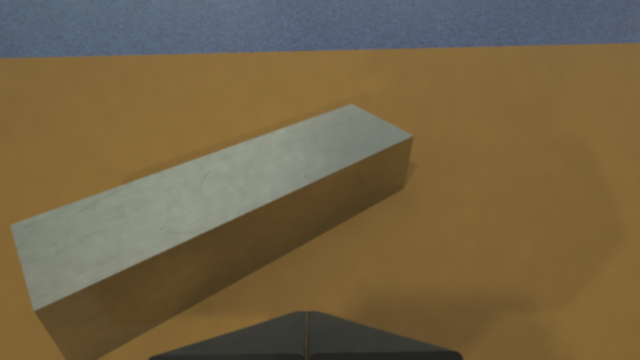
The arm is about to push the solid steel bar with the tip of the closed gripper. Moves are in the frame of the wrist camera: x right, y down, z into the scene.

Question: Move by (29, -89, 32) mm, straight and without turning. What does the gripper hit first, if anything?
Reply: Nothing

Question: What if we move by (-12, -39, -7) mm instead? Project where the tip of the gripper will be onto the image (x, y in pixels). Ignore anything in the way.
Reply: (266, 210)

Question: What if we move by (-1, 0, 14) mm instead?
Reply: (305, 314)
